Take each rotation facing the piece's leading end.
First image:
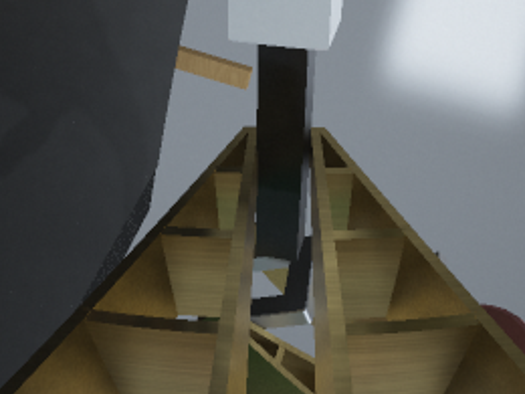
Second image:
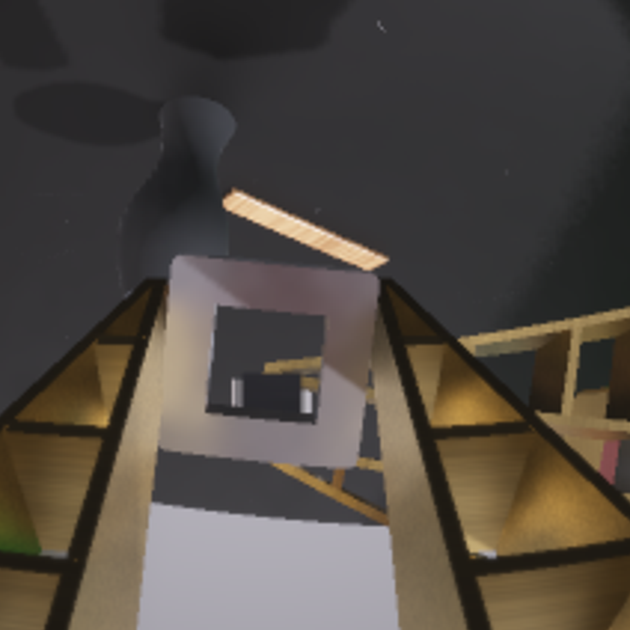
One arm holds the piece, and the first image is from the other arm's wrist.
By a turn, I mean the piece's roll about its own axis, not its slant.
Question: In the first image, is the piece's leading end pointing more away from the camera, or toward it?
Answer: toward
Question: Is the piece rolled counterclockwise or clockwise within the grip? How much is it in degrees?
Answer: 6° counterclockwise
